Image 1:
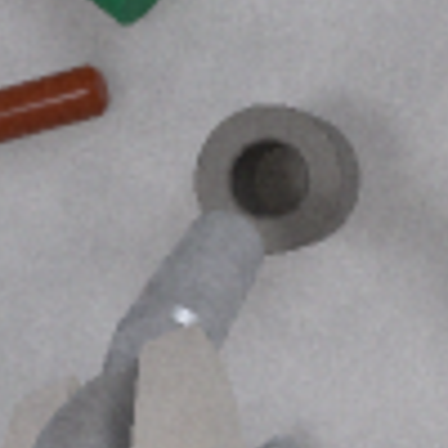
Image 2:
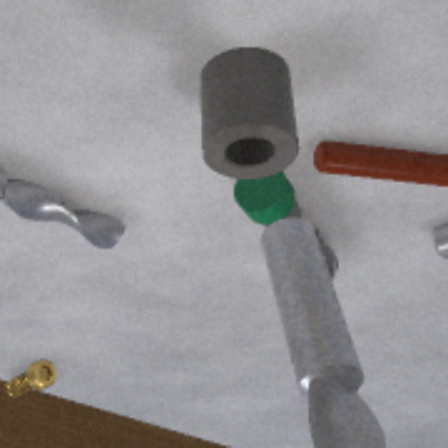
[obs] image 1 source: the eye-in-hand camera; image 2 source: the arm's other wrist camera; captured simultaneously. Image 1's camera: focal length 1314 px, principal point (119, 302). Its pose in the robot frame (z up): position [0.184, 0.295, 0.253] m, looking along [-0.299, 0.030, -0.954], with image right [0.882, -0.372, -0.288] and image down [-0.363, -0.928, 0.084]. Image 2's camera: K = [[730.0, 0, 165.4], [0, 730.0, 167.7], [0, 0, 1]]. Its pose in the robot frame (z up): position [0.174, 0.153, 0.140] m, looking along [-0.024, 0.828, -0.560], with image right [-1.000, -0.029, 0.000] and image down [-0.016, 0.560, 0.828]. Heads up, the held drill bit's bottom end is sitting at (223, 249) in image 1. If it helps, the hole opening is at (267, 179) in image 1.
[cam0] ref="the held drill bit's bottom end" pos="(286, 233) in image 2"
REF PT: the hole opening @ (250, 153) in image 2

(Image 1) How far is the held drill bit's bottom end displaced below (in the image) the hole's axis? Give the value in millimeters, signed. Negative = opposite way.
11
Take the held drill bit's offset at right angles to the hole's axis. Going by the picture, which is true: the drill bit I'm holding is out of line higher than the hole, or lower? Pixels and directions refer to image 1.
lower
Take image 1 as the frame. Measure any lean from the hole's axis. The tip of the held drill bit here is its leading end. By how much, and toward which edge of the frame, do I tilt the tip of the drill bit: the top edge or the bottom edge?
16° toward the bottom edge
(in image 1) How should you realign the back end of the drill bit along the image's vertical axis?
Tilt it up
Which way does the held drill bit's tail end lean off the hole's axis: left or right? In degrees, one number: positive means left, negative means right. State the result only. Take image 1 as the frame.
-1
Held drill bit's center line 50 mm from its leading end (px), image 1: (143, 381)
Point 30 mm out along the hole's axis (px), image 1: (231, 178)
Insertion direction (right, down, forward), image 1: [0.29, -0.08, 0.95]
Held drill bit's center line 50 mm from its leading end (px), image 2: (345, 429)
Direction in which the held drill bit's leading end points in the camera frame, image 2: [-0.09, -0.66, 0.75]
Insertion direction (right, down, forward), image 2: [0.00, -0.83, 0.56]
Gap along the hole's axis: 29 mm
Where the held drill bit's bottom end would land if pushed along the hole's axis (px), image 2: (275, 133)
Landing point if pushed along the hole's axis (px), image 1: (259, 241)
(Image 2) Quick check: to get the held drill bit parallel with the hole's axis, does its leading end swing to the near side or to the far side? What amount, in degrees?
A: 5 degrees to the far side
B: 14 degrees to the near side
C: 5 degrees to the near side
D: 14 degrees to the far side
B
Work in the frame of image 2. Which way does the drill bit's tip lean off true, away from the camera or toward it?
Away
